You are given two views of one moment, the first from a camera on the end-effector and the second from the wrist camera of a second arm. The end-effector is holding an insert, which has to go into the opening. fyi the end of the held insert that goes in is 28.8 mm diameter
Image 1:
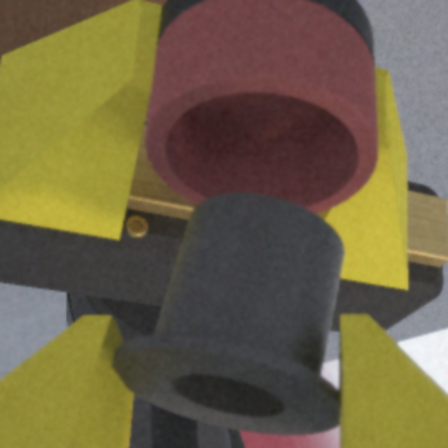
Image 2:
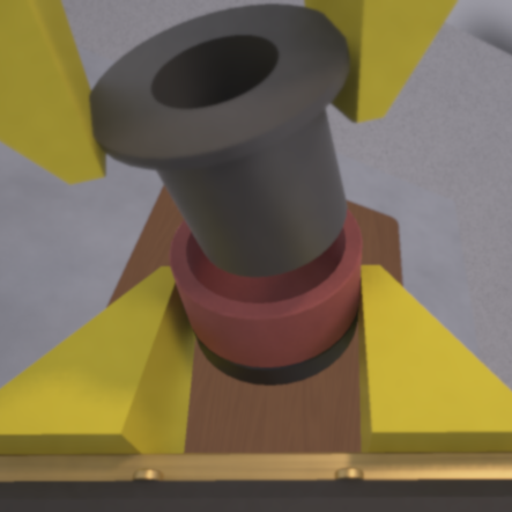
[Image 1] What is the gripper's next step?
Tilt the insert's tail end 11° right, pivoting on its leading end. Shift the insert 7.0 mm towards the camera. Then push it straight in.
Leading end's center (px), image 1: [267, 240]
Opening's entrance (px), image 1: [263, 159]
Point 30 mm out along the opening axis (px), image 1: [258, 309]
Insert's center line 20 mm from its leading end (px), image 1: [242, 339]
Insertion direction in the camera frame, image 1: [-0.01, -0.92, 0.40]
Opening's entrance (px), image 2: [266, 240]
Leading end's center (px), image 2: [272, 217]
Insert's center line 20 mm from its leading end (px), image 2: [238, 130]
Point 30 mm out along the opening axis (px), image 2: [248, 118]
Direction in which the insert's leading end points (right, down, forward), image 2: [0.18, 0.62, 0.76]
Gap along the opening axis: 12.7 mm
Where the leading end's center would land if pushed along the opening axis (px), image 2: [278, 262]
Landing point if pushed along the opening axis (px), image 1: [268, 182]
